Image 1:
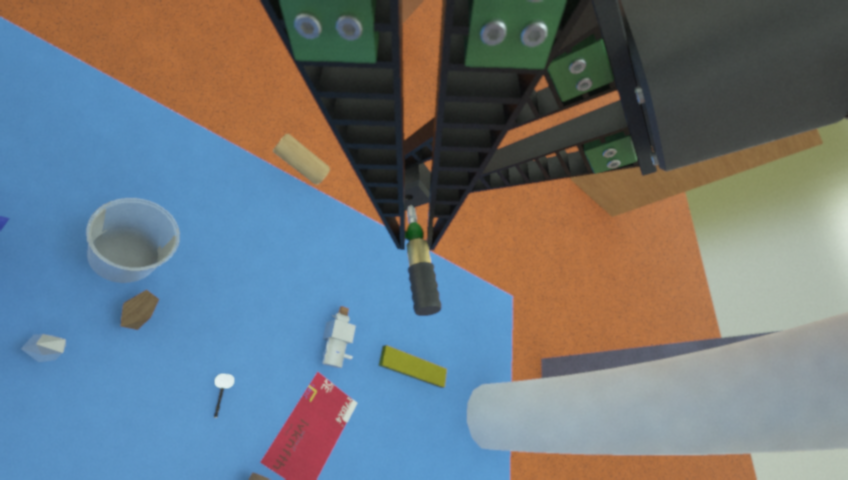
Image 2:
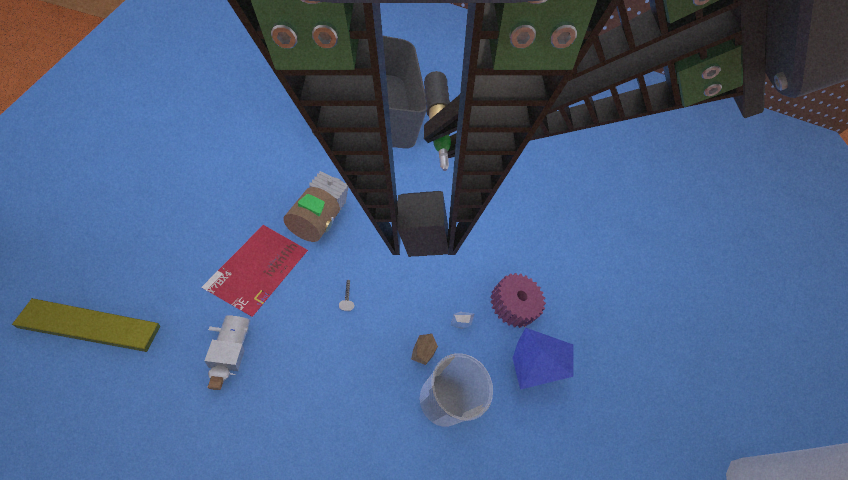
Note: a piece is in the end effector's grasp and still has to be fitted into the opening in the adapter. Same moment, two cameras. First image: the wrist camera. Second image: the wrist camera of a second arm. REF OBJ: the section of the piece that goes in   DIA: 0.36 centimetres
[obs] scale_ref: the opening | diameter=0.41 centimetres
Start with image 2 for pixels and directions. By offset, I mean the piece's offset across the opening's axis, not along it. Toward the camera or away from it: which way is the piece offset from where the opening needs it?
Toward

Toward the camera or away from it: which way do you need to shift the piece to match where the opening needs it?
Away

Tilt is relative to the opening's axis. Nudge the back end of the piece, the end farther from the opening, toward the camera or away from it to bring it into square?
Away from it

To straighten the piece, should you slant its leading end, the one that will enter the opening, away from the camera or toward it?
toward

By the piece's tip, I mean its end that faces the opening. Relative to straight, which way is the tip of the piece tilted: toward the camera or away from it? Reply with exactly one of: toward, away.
away

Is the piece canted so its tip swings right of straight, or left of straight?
Right

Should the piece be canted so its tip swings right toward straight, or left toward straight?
Left

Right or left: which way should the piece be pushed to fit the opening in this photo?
It should be pushed to the left.

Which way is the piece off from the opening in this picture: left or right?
right

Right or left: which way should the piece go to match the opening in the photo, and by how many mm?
Left, 7.5 mm
